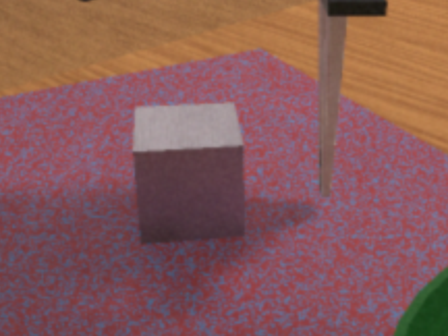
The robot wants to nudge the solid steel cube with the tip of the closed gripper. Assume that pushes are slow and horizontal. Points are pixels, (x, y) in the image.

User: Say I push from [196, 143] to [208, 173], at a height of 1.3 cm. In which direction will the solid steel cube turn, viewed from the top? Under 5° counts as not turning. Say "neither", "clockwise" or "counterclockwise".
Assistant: clockwise
